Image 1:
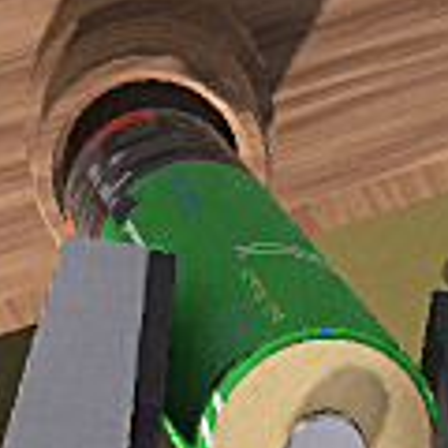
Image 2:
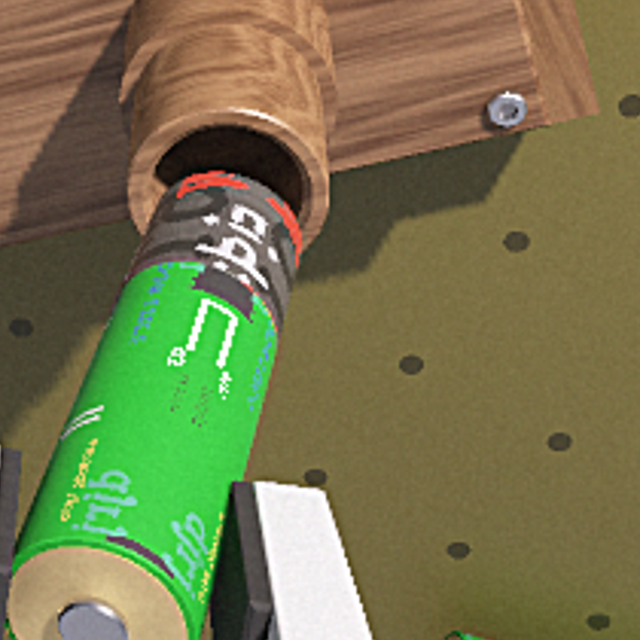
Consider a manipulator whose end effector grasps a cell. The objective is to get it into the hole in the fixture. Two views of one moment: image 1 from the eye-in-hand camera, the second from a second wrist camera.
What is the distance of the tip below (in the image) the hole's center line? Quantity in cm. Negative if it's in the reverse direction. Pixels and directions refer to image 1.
0.03
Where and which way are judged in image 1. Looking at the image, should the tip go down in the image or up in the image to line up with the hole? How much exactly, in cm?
up, 0.03 cm
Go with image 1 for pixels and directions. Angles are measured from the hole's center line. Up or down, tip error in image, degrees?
Up 2°
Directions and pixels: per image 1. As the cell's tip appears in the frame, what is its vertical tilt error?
Tip tilted up
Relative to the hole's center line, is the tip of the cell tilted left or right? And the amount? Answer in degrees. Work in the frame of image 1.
left, 10 deg
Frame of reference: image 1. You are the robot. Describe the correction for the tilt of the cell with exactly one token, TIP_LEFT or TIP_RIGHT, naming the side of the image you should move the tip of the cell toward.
TIP_RIGHT
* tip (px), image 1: [153, 196]
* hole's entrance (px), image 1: [151, 170]
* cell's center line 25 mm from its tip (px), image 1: [205, 274]
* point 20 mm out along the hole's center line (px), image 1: [154, 221]
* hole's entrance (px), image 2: [226, 196]
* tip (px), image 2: [225, 237]
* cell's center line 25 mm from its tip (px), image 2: [184, 358]
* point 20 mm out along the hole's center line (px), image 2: [226, 291]
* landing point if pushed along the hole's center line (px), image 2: [226, 194]
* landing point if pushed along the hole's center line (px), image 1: [152, 173]
